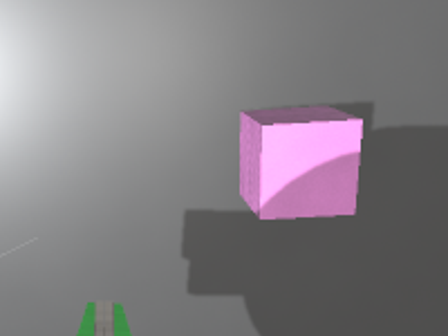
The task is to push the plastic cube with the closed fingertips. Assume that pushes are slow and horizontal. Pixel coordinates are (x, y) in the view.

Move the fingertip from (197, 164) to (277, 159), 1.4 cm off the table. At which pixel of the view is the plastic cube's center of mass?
(294, 160)

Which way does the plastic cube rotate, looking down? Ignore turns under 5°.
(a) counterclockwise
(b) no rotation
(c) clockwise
b
